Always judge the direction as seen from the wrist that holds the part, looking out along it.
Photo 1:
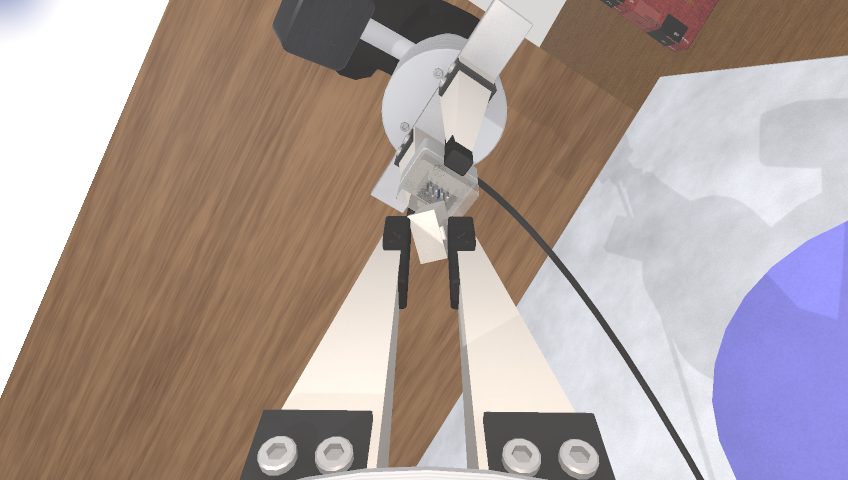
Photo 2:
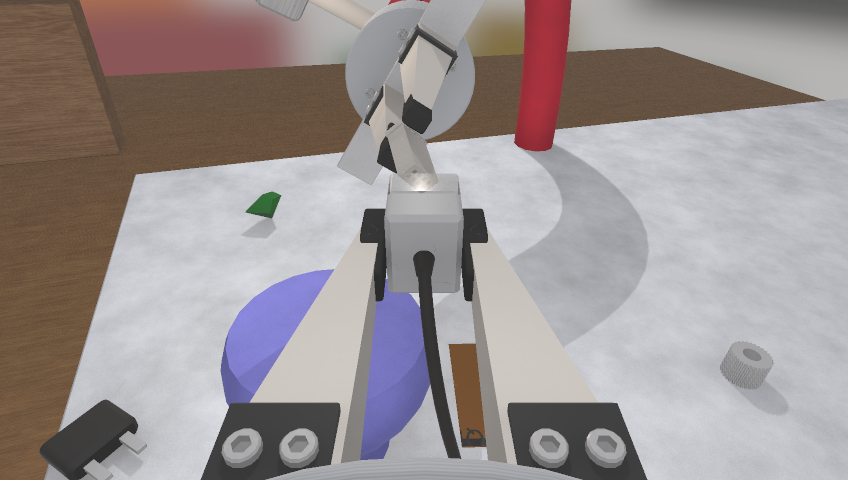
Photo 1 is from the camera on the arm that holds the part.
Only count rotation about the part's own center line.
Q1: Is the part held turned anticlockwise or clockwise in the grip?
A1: Anticlockwise
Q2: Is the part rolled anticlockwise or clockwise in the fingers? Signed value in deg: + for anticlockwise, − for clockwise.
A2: 16
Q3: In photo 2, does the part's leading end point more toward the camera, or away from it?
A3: Toward
